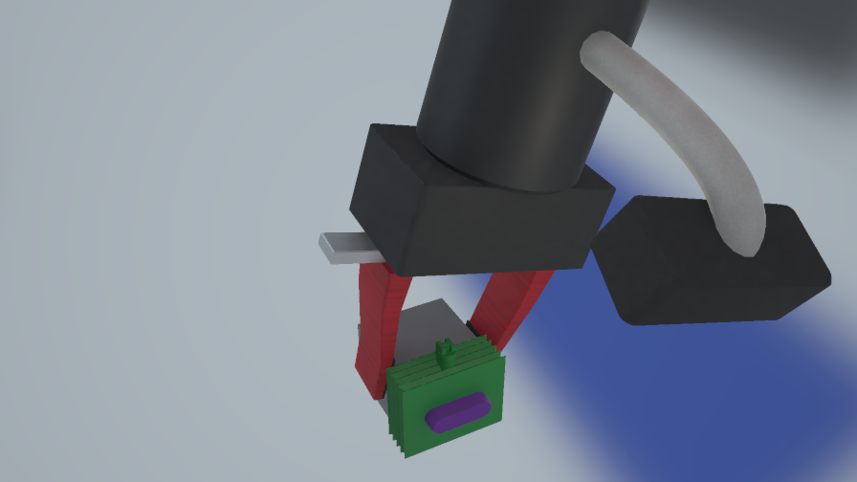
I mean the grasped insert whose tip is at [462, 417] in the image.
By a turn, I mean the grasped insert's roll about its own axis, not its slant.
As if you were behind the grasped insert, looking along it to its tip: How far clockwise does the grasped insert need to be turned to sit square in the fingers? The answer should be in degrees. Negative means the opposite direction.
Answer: -15

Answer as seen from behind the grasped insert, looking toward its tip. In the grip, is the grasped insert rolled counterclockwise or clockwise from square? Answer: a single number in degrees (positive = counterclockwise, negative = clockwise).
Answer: -15

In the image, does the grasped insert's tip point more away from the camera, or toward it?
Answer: Toward

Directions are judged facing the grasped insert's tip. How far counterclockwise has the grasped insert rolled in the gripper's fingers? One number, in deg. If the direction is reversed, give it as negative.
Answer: +15
